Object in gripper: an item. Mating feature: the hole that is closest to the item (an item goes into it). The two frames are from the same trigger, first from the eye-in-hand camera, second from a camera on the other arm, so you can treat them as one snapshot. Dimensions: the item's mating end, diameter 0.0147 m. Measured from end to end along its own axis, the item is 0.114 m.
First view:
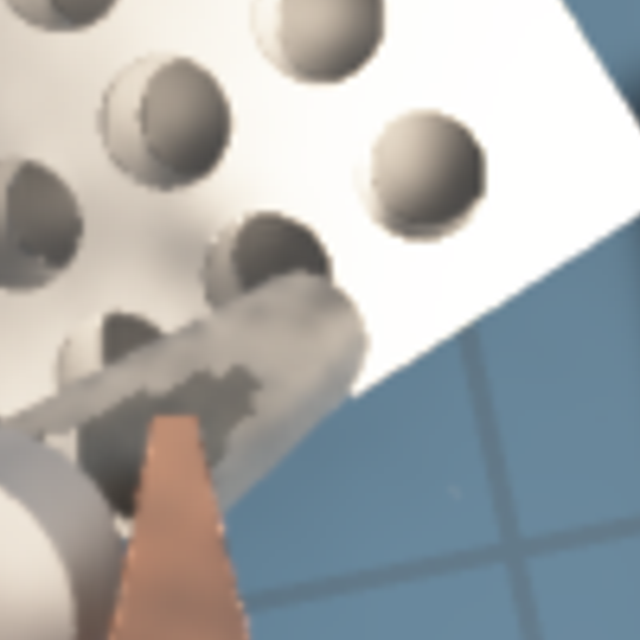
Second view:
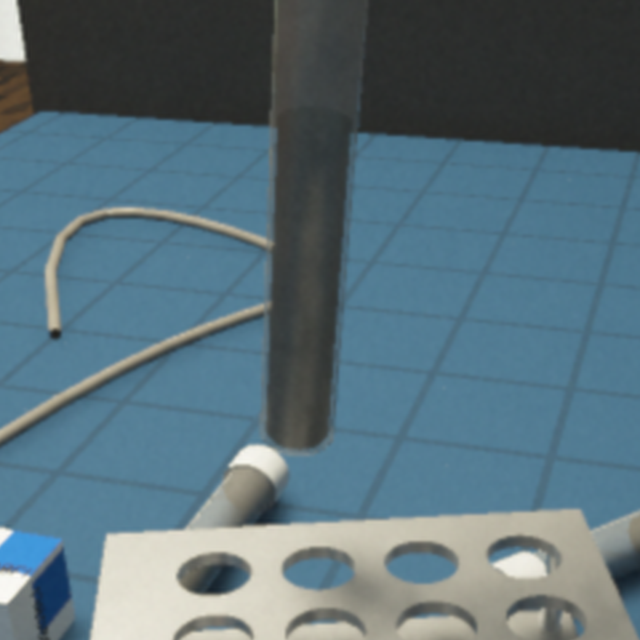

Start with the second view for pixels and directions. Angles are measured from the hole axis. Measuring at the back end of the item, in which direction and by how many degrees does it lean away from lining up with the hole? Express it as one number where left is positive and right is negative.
-5°
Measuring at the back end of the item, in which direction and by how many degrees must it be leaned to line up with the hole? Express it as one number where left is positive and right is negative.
+5°
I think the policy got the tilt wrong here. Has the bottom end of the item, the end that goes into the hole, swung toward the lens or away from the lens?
away
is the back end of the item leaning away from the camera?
no
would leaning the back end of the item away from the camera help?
yes
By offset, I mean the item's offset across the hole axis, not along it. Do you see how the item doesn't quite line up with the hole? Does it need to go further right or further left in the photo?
It needs to go further right.
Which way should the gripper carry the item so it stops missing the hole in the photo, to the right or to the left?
It should carry it to the right.
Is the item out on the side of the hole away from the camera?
Yes
